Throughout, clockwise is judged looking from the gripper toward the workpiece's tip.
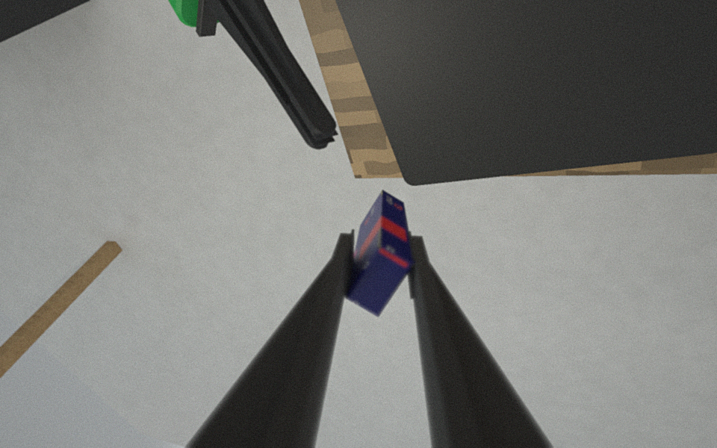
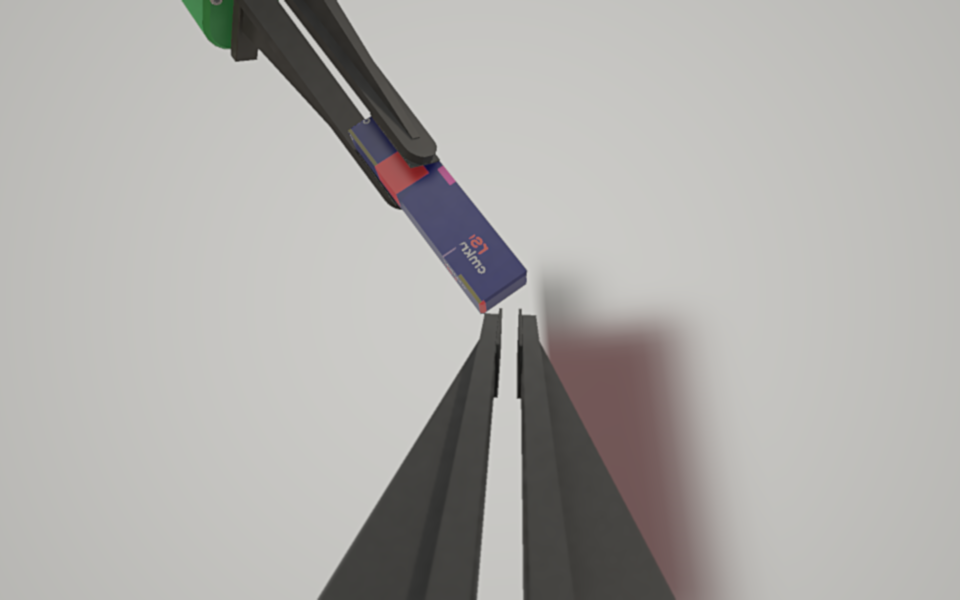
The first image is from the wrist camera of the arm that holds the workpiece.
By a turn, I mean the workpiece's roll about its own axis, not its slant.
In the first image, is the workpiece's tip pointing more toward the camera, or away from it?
Away
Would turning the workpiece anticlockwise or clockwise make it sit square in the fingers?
Anticlockwise
